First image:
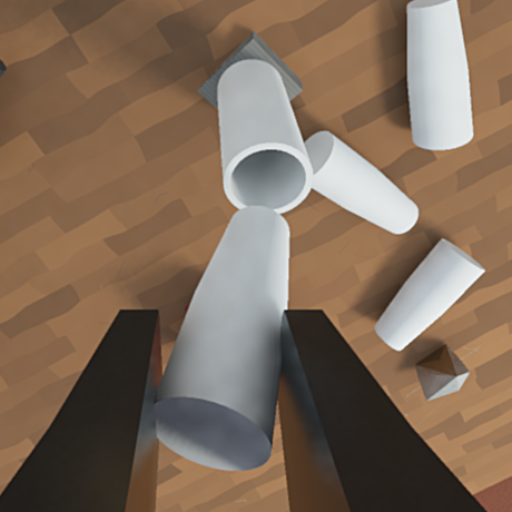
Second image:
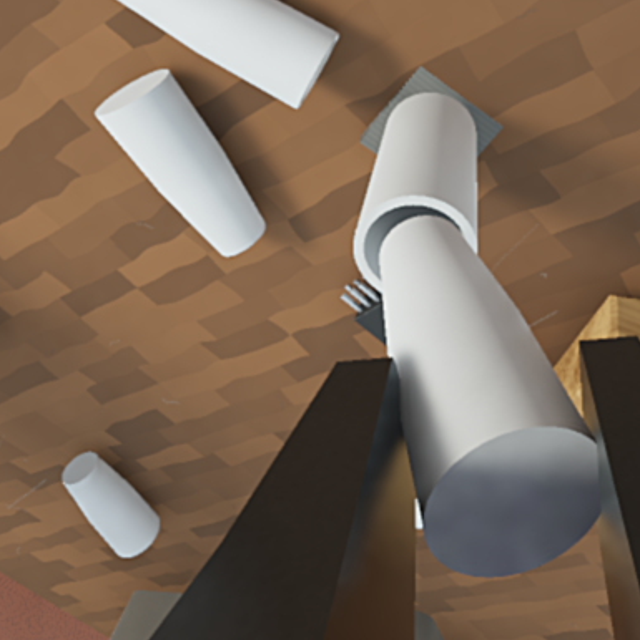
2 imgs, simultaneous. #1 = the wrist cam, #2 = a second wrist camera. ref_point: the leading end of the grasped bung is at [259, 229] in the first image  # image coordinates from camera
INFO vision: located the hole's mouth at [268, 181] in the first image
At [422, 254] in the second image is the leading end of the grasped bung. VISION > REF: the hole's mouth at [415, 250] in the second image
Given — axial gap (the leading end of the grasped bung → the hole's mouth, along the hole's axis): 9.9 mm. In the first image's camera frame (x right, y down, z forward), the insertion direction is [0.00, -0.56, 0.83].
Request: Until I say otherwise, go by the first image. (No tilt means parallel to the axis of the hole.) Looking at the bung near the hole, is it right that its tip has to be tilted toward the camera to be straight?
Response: Yes
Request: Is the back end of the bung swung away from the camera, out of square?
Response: No
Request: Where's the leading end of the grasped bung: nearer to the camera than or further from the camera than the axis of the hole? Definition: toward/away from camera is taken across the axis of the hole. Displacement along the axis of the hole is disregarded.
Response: further
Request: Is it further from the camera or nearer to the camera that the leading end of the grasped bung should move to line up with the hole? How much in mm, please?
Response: nearer, 4.7 mm
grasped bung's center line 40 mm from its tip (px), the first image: [214, 408]
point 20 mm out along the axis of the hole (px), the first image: [280, 243]
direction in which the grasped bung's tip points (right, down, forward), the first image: [0.26, -0.54, 0.80]
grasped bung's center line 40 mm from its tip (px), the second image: [506, 470]
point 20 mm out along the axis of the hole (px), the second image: [404, 331]
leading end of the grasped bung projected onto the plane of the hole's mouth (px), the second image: [426, 219]
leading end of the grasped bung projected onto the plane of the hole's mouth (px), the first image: [254, 200]
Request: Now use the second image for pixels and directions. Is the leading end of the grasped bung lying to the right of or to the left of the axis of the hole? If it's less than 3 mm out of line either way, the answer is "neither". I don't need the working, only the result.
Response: neither
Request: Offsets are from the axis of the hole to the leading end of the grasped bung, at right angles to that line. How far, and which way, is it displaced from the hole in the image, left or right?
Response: 1.2 mm right
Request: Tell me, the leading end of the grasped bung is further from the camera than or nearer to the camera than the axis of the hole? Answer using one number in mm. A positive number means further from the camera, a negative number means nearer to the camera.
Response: -5.9
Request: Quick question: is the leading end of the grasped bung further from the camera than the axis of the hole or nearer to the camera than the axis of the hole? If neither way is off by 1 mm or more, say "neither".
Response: nearer
